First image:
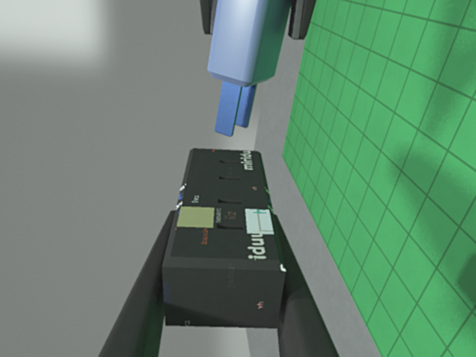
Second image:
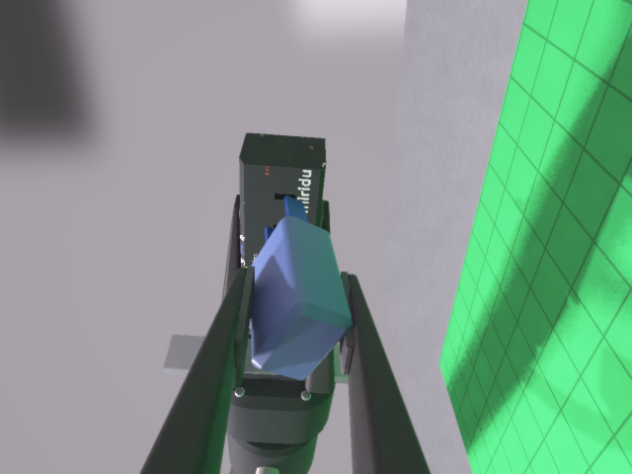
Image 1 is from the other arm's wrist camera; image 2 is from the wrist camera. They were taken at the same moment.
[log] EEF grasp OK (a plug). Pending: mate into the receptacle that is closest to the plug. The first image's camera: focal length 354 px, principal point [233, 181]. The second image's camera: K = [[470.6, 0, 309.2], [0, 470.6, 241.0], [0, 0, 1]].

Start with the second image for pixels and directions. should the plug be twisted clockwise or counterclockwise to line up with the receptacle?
counterclockwise
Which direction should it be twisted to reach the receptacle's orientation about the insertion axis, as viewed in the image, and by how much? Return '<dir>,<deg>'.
counterclockwise,27
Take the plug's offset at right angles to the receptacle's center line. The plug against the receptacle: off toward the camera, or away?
toward the camera
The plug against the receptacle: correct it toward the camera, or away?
away
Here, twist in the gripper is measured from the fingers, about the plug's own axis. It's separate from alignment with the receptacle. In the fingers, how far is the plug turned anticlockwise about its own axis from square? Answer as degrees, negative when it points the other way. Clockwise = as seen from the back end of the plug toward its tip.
-27
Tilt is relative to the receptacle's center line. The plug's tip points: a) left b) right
a
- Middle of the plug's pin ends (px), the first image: [231, 129]
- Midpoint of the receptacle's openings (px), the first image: [229, 169]
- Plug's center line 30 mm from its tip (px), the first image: [249, 38]
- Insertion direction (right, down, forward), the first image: [-0.05, 0.88, 0.47]
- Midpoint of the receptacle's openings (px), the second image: [284, 212]
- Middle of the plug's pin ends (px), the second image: [283, 215]
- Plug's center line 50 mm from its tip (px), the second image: [300, 335]
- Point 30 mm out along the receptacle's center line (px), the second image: [278, 268]
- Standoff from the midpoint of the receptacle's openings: 12 mm
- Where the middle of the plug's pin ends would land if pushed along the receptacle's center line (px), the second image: [285, 196]
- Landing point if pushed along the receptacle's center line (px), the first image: [230, 161]
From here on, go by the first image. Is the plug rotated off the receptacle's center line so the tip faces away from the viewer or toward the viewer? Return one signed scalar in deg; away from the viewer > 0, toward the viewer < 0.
0
